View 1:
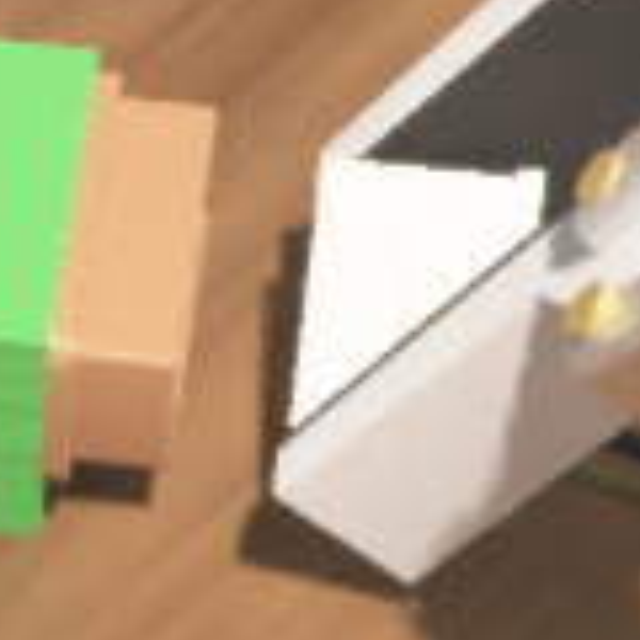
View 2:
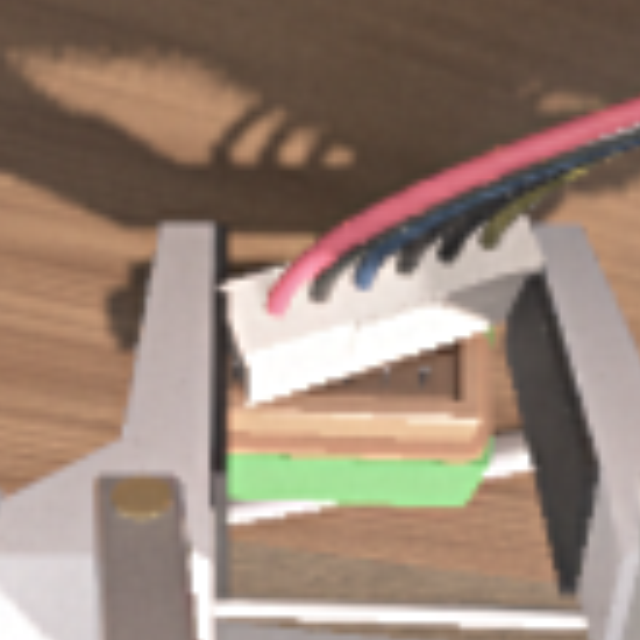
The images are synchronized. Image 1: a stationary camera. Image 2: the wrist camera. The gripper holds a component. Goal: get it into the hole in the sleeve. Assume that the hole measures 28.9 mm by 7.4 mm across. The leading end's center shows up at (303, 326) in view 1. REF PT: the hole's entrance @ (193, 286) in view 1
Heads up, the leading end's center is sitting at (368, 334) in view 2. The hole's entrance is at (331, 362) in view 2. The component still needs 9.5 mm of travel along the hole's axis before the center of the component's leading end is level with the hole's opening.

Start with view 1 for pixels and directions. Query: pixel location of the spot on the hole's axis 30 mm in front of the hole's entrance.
(555, 323)
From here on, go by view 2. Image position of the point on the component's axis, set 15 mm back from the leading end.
(380, 285)
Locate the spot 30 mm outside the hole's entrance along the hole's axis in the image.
(350, 267)
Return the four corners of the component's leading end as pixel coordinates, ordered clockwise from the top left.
(228, 345), (482, 265), (505, 322), (248, 405)
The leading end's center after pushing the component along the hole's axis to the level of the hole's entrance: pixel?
(361, 360)
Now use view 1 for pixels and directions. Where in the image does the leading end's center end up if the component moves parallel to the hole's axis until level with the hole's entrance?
(189, 315)
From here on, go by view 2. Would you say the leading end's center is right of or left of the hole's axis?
Right
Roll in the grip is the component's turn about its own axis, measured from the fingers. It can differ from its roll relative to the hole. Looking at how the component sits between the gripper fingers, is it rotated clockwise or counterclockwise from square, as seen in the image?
Counterclockwise
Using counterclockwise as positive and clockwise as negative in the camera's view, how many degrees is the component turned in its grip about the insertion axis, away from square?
+18°
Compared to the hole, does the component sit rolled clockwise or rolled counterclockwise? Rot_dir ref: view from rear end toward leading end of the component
Counterclockwise
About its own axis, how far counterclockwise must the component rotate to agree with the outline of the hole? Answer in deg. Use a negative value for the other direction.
-21
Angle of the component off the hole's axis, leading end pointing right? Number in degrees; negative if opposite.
0
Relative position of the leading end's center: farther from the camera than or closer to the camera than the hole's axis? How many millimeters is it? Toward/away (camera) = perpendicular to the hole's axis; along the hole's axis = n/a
Farther, 1 mm
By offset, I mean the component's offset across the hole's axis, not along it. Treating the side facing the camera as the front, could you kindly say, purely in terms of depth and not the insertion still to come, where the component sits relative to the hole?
Behind it
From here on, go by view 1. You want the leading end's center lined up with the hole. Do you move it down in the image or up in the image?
Up
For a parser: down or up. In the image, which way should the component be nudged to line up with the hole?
up
